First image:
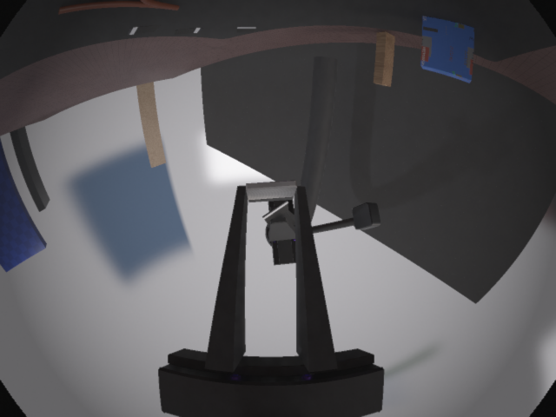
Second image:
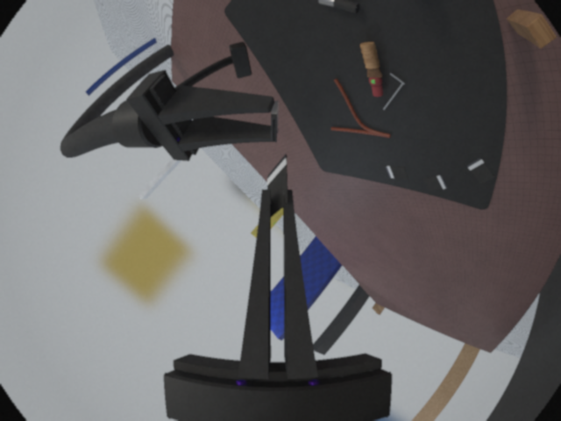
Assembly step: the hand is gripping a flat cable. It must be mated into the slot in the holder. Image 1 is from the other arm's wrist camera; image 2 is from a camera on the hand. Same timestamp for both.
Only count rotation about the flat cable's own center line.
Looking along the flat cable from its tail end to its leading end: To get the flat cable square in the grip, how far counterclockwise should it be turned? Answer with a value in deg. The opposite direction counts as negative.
29
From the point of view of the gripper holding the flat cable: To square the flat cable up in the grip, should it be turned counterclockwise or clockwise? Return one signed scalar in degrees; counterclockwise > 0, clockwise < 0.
29
